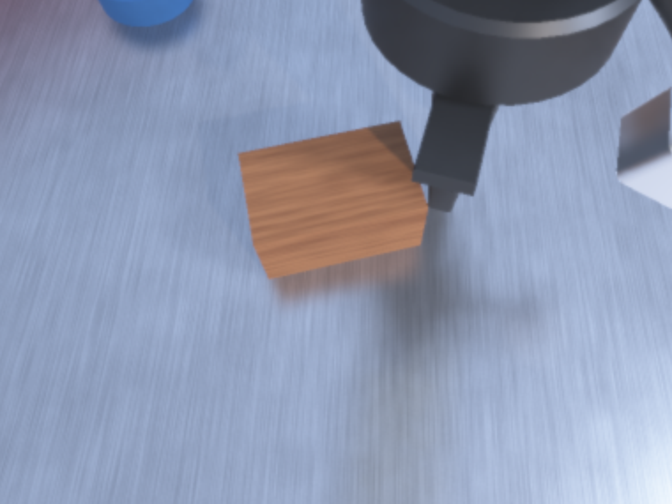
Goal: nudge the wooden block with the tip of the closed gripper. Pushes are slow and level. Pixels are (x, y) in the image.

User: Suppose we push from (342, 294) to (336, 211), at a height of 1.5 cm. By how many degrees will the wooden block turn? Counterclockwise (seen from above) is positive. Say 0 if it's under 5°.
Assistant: 0
